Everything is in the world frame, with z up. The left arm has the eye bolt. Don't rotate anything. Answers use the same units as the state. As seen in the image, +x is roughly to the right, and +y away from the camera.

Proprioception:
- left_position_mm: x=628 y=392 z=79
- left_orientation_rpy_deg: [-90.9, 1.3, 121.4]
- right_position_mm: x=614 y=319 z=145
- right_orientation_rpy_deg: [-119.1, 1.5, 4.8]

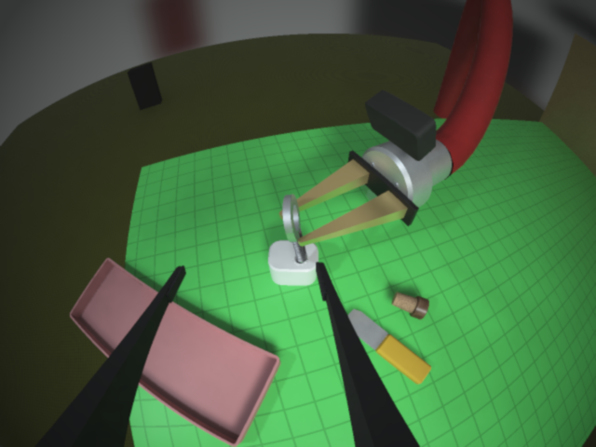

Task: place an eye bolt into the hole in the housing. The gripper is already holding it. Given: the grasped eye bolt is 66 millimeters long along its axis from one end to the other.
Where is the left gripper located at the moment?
x=628 y=392 z=79
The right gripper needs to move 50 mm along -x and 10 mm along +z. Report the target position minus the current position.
x=-50 y=0 z=10
